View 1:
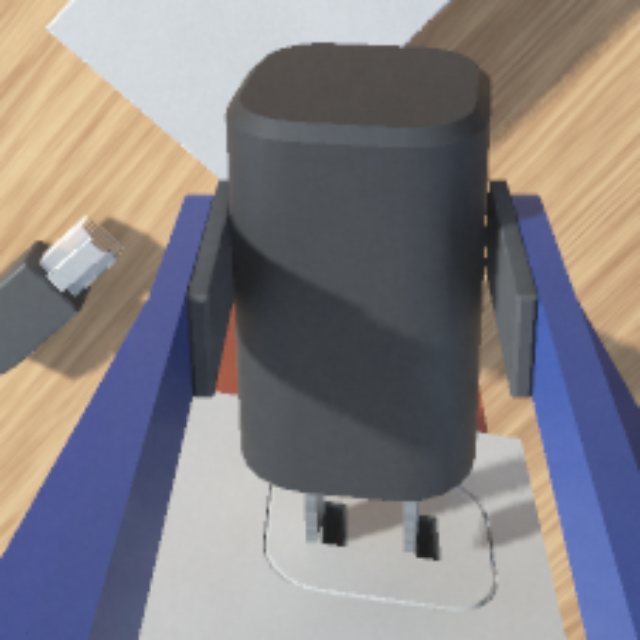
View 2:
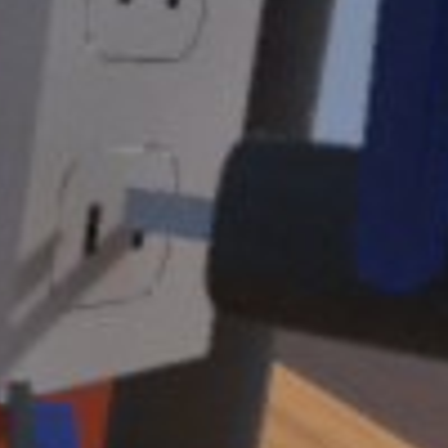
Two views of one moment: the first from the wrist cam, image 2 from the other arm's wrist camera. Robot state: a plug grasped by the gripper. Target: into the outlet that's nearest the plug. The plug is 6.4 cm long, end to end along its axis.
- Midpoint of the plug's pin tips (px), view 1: (363, 531)
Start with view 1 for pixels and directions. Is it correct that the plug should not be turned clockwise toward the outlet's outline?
Yes
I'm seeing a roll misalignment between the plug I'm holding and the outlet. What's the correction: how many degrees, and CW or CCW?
7° CCW
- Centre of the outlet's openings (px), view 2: (116, 227)
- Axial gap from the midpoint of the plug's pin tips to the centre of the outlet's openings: 2 mm
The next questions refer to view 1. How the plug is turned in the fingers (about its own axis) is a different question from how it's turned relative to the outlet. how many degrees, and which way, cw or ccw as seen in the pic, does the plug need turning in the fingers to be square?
7° ccw
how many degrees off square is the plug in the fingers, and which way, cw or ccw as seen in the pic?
7° cw
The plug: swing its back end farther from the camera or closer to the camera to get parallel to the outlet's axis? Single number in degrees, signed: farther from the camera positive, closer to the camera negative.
4
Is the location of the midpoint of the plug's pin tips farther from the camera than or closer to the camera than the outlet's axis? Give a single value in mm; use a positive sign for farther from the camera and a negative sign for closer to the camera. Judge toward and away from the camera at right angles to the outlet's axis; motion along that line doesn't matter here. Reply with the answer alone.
-4
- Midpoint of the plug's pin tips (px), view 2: (141, 208)
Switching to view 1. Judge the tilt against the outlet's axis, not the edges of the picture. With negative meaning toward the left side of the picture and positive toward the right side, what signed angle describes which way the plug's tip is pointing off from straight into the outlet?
+10°
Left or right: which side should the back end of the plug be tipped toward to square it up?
Right
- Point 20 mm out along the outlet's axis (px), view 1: (408, 404)
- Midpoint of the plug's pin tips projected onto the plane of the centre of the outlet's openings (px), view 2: (130, 205)
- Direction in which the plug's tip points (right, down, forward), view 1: [0.00, 0.94, 0.34]
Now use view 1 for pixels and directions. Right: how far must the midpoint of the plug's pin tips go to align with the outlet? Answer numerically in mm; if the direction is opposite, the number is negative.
2
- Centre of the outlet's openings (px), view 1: (380, 530)
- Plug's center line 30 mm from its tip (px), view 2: (330, 239)
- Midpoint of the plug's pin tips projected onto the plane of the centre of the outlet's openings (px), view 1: (360, 544)
